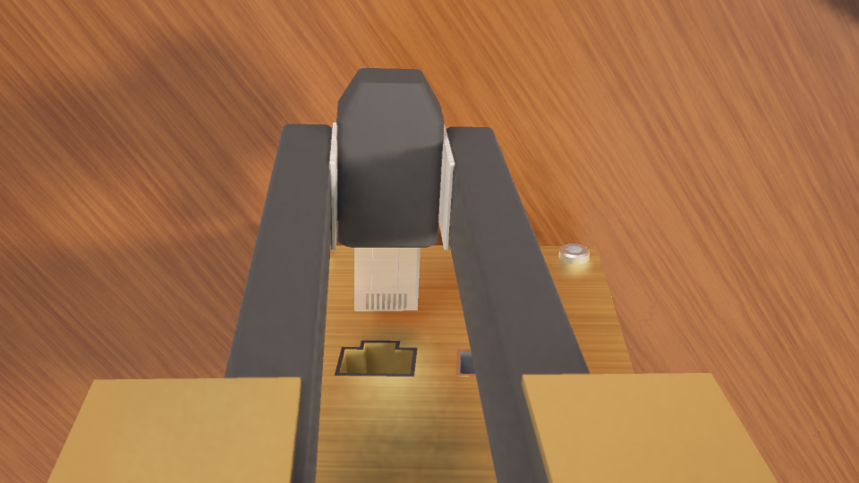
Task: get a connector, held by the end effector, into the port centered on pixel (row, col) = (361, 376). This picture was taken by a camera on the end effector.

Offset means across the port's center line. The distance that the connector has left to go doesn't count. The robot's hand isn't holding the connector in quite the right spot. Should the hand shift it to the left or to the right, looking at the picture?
It should shift it to the left.
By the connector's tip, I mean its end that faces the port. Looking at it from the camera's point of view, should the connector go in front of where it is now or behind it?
front
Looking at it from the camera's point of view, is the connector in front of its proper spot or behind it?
behind
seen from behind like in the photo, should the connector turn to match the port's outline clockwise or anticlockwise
clockwise
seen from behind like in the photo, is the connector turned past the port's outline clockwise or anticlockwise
anticlockwise
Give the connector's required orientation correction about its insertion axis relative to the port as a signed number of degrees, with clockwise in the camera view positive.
7.2°
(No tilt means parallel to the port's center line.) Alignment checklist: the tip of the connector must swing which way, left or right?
right
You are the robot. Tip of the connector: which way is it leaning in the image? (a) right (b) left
b
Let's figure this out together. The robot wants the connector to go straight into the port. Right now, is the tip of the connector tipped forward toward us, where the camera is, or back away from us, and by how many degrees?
Back away from us, 2.7 degrees.
